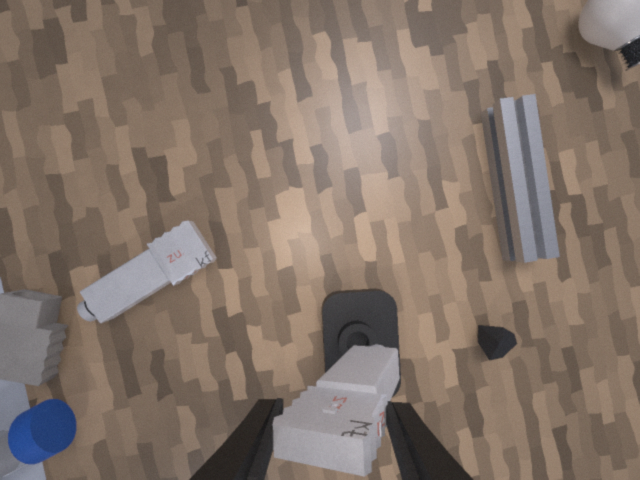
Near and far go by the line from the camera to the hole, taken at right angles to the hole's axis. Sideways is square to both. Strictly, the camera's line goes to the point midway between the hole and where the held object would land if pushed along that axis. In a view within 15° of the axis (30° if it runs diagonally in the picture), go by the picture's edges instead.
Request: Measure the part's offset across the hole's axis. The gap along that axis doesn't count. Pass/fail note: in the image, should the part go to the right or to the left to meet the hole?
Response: To the left

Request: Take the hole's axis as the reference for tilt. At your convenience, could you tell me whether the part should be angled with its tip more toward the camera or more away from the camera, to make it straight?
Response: Toward

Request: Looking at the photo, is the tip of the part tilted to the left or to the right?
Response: To the right.

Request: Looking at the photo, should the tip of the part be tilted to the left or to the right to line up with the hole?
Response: To the left.

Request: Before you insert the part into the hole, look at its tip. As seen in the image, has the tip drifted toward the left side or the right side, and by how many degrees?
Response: The right side, 21 degrees
